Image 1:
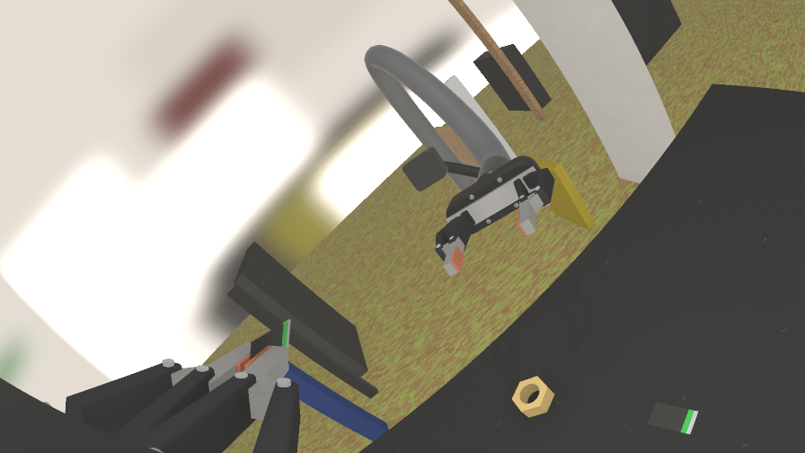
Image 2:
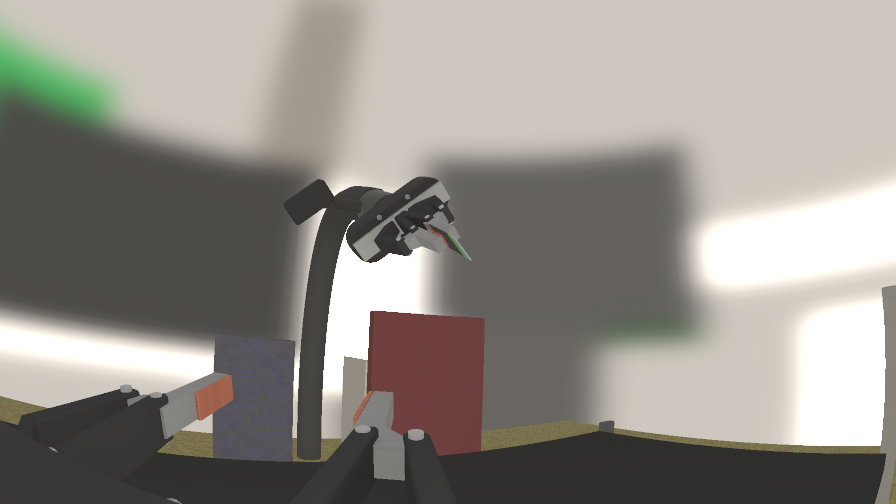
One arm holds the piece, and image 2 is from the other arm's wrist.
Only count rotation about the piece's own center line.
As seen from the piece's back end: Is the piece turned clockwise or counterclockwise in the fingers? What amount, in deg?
clockwise, 6°
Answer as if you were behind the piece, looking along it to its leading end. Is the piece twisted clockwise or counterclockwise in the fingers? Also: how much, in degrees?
clockwise, 6°
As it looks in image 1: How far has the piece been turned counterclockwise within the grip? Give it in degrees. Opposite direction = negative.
-6
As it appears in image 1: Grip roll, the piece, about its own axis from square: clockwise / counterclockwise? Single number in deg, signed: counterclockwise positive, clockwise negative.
-6
